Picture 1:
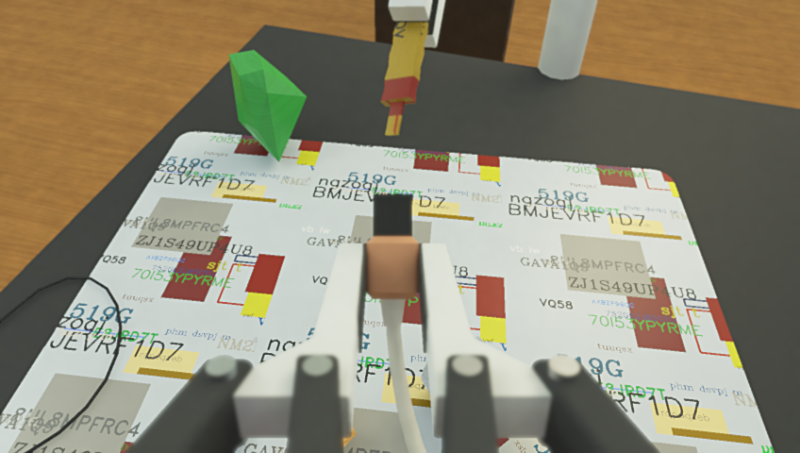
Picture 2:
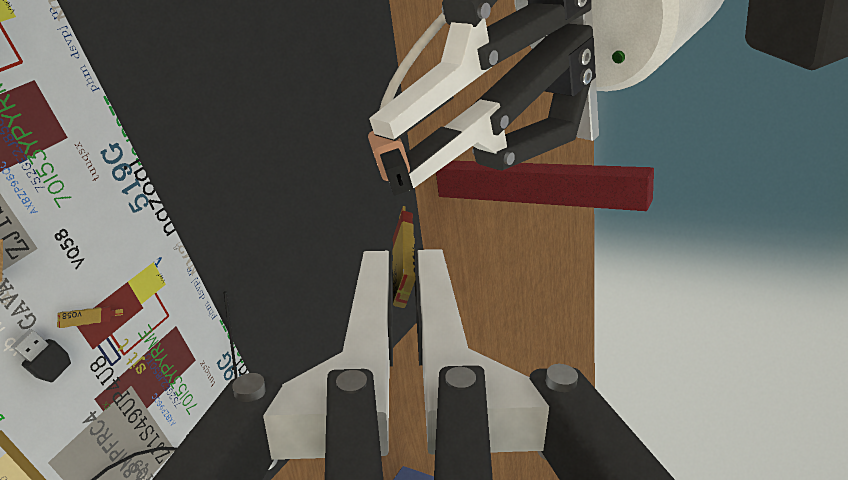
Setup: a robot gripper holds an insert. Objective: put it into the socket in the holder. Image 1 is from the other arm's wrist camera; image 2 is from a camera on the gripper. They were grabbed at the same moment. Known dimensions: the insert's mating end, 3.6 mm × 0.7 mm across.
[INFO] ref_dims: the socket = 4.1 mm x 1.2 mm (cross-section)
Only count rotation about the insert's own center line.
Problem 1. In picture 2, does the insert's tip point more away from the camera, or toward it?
away
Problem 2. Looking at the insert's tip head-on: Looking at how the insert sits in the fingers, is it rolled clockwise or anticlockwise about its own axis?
anticlockwise
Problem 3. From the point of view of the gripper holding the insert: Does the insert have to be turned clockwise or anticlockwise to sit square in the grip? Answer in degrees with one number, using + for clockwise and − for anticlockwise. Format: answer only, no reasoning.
-18
